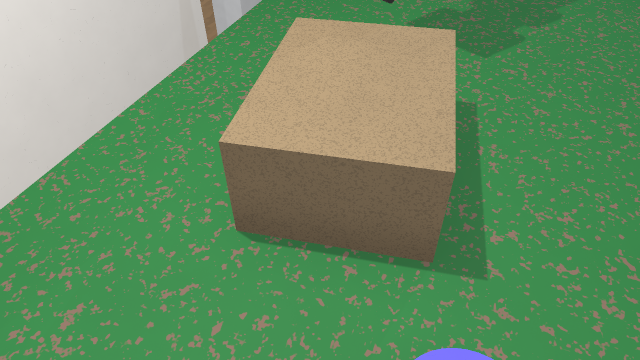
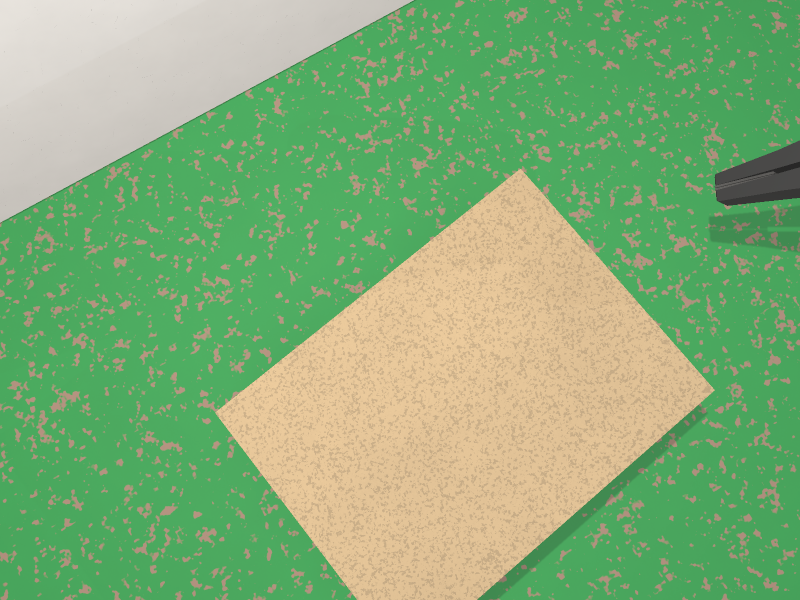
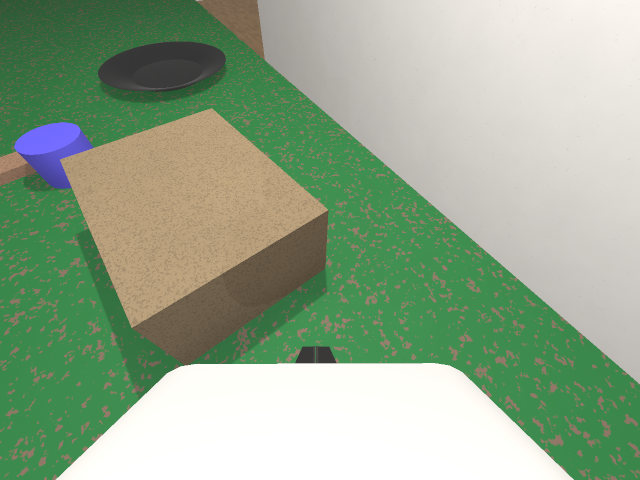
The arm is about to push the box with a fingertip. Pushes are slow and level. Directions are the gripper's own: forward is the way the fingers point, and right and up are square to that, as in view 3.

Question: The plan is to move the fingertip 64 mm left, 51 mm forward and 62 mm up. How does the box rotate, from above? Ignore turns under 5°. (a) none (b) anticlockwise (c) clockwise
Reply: a

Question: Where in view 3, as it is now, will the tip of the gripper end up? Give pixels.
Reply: [218, 229]

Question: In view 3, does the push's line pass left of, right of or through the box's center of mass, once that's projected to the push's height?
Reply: Through it
